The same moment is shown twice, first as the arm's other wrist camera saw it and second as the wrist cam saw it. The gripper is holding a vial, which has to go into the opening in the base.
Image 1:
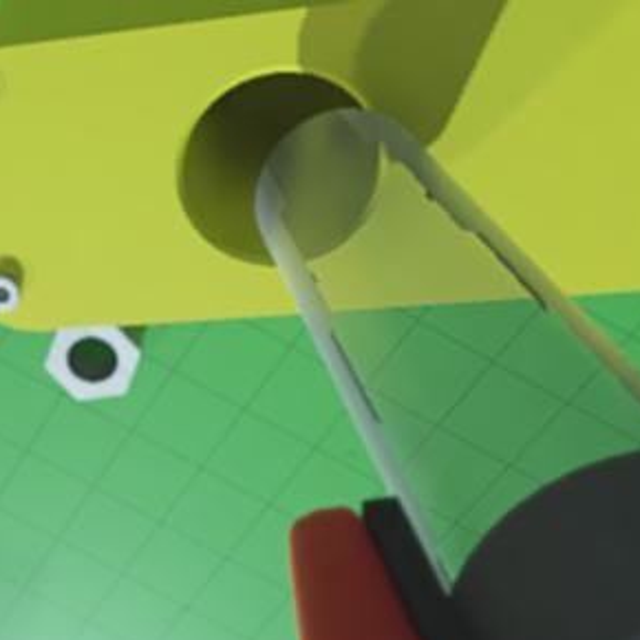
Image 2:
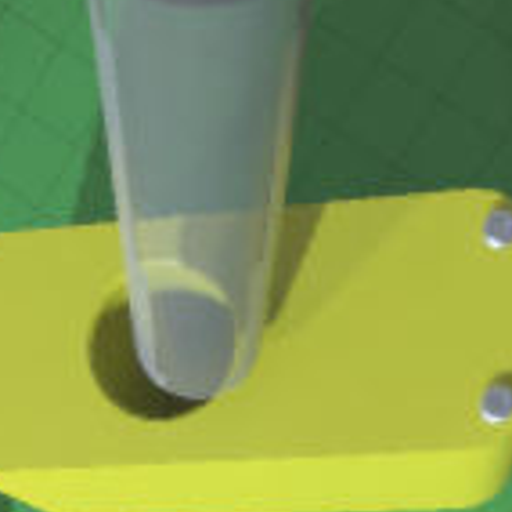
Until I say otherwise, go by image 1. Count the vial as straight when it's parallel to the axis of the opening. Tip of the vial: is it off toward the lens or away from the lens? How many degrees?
Away from the lens, 5.8°

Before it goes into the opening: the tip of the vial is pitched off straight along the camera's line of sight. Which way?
Away from the lens

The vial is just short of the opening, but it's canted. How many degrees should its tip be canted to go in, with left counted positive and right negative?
-11.0°

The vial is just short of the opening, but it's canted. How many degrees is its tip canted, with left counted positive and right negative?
+11.0°

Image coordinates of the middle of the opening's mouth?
[279, 170]

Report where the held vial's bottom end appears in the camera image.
[338, 191]

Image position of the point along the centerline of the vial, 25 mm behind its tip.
[394, 270]

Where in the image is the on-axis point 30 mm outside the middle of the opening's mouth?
[264, 295]

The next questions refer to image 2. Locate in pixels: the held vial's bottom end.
[198, 337]

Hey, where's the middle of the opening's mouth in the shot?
[162, 340]

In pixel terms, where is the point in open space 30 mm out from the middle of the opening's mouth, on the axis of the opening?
[101, 264]

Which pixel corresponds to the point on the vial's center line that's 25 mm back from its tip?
[199, 252]

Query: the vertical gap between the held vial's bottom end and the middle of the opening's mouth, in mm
4 mm

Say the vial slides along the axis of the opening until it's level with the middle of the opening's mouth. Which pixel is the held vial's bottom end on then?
[205, 346]

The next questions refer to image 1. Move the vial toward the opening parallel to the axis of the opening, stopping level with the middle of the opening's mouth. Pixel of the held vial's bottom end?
[338, 175]

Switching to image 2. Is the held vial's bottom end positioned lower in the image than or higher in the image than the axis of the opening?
lower
